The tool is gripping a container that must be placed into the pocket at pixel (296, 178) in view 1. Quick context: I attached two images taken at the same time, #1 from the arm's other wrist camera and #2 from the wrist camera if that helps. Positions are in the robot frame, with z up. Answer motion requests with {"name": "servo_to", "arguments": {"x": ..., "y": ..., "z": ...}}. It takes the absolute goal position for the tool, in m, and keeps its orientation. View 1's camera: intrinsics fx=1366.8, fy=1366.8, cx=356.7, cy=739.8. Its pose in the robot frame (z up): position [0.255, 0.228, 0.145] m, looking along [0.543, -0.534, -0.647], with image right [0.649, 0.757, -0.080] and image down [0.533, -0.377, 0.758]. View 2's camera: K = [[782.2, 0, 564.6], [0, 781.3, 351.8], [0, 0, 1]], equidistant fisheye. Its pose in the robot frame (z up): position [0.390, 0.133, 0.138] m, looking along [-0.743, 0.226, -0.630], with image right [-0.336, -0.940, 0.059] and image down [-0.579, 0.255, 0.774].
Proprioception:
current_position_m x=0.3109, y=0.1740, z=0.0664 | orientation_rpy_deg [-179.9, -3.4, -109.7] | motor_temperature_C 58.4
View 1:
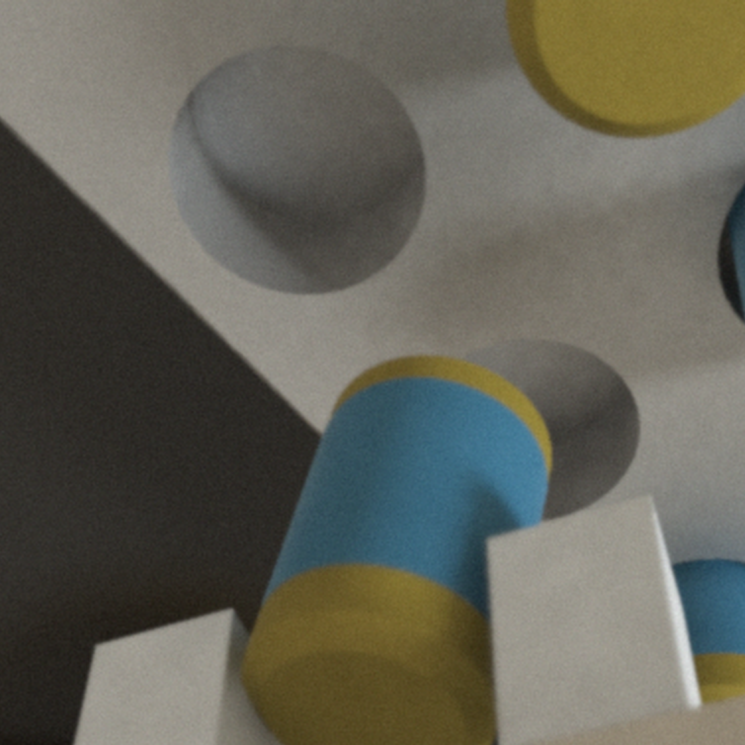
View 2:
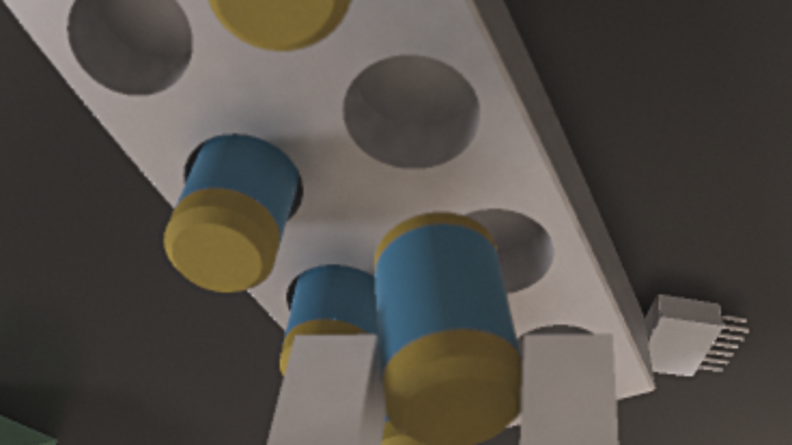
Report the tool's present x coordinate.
0.3109 m

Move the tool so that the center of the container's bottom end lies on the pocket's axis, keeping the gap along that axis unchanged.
{"name": "servo_to", "arguments": {"x": 0.2906, "y": 0.1720, "z": 0.0664}}
